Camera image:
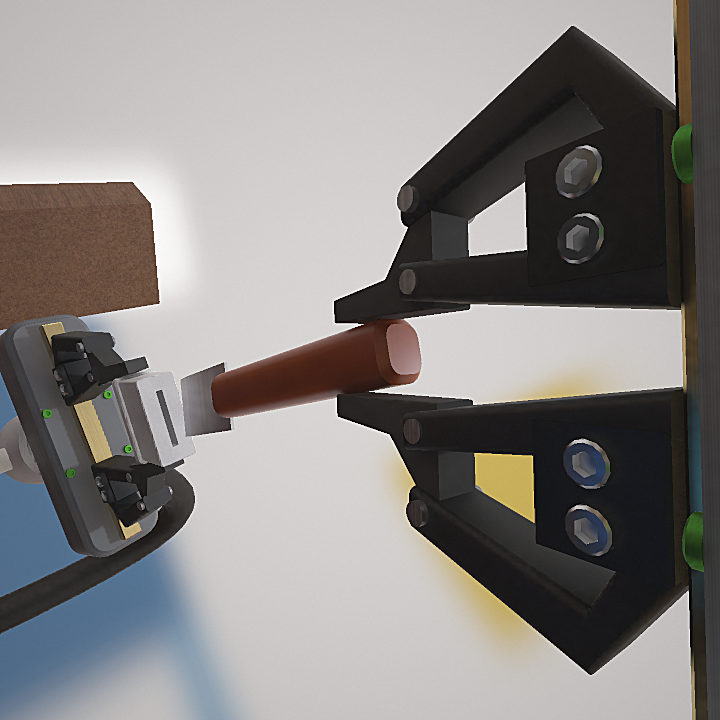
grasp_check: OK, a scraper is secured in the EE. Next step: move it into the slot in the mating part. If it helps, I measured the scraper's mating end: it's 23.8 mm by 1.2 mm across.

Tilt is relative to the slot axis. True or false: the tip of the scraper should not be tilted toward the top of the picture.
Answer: False
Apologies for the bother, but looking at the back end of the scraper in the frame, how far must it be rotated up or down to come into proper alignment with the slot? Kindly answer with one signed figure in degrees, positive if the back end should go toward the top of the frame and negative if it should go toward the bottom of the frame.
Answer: -8°
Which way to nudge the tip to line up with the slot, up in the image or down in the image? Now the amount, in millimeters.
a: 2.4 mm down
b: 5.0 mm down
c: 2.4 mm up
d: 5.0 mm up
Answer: b
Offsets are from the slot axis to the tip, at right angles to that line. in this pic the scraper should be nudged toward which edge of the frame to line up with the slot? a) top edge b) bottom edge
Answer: b
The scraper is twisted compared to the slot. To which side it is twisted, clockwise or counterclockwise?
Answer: Clockwise
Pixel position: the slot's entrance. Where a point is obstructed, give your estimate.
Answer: [167, 418]
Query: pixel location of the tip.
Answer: [183, 407]
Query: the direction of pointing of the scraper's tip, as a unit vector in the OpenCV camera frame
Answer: [-0.68, 0.18, 0.71]
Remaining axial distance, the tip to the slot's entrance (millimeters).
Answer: 15.8 mm
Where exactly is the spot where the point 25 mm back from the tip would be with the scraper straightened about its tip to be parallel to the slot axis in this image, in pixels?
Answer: [210, 409]
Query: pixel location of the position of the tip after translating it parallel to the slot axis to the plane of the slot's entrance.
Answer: [169, 406]
